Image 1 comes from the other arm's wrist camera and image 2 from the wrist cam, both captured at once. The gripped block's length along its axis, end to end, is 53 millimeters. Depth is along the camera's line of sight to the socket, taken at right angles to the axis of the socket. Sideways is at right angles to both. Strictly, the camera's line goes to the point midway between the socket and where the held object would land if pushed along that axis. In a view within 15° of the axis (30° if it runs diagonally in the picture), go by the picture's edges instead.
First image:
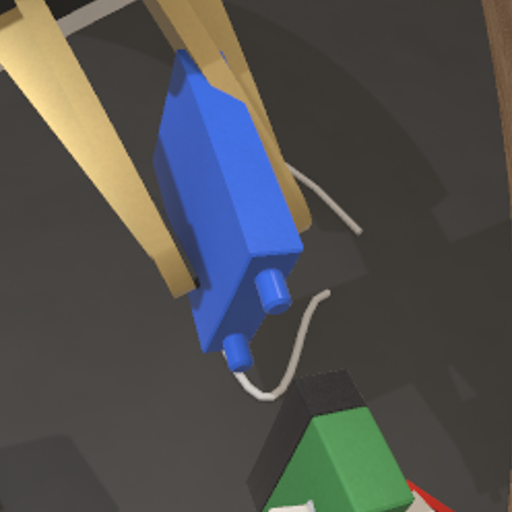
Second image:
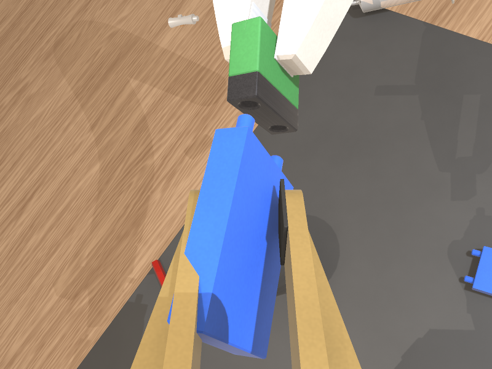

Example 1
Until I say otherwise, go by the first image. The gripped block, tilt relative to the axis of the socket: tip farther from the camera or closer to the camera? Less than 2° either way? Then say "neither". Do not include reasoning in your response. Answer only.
farther

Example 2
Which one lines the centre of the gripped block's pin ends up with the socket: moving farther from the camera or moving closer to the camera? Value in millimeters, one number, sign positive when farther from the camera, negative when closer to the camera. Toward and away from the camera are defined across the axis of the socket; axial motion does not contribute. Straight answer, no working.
12.0

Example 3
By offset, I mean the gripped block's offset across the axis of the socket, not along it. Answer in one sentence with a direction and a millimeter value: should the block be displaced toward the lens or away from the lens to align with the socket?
It should be displaced 12.0 mm away from the lens.

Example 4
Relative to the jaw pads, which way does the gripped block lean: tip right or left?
left

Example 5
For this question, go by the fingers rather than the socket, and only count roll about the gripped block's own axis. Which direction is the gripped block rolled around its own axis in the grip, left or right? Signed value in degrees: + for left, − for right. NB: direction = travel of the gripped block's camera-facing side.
-25

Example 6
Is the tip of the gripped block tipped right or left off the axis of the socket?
left
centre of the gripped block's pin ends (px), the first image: (259, 341)
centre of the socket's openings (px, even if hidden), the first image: (293, 429)
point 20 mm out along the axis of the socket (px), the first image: (252, 340)
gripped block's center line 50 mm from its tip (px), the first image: (187, 117)
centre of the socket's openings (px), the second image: (264, 117)
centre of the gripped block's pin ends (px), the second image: (262, 139)
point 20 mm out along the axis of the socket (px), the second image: (261, 183)
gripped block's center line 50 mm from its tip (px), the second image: (223, 332)
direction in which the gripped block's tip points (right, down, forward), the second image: [0.19, -0.89, 0.42]
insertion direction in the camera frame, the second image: [0.05, -0.97, 0.22]
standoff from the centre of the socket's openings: 10.6 mm
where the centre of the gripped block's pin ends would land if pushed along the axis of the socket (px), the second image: (264, 101)
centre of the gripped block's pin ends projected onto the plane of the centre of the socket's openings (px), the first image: (283, 393)

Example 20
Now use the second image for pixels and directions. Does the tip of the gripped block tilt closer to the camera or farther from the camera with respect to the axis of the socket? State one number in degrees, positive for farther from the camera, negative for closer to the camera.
12
